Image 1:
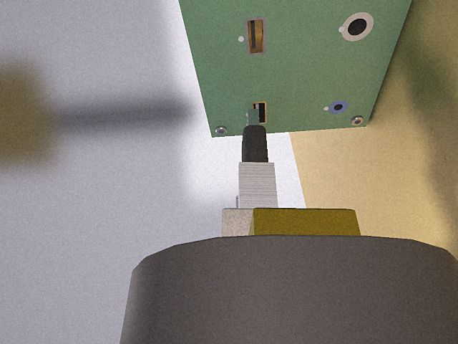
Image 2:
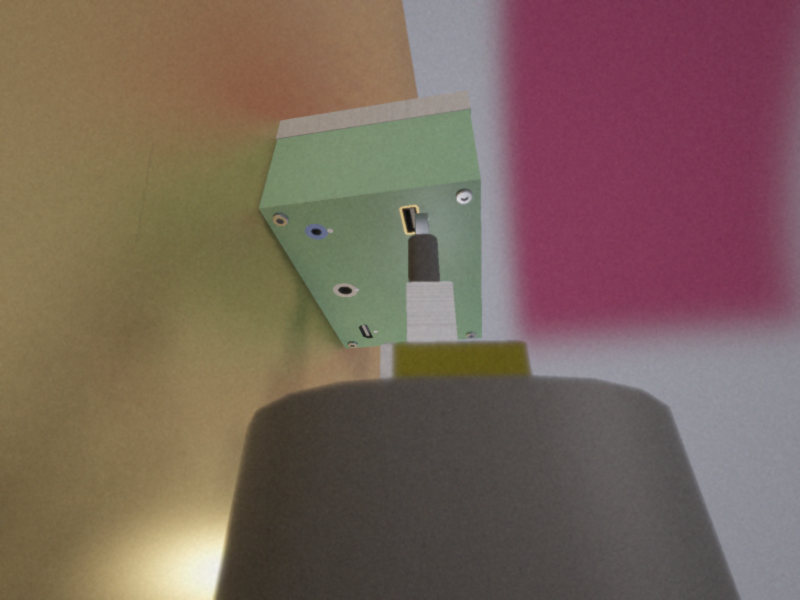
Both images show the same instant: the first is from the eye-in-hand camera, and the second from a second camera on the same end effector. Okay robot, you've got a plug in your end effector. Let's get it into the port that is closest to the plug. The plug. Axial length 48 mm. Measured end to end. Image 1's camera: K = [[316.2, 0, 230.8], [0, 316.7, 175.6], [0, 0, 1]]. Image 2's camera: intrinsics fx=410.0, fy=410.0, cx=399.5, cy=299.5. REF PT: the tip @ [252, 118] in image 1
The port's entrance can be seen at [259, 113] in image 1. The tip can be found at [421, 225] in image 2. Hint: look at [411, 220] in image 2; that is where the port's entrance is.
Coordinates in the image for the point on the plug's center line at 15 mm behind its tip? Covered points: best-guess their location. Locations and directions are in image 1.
[253, 144]
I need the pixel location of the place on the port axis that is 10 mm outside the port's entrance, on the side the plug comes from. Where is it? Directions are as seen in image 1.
[260, 130]
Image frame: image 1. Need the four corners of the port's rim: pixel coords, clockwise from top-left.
[253, 103], [264, 102], [265, 122], [254, 123]
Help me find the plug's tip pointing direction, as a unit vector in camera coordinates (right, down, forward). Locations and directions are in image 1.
[0.00, -0.83, 0.55]
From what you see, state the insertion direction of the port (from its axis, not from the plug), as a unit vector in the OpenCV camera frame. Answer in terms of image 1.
[0.00, -0.83, 0.55]
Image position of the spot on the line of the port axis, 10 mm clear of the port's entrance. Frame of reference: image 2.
[411, 241]
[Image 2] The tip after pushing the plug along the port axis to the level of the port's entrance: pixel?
[421, 219]
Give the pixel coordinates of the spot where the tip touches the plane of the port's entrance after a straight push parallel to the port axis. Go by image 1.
[251, 113]
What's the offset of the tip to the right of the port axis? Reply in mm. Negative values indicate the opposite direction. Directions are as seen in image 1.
-3.4
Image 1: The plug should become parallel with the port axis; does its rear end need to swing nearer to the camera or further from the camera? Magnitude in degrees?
0°
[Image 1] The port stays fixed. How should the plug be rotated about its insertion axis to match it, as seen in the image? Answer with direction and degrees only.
counterclockwise 8 degrees
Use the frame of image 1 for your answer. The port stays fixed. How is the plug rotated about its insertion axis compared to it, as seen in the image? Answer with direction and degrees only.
clockwise 8 degrees
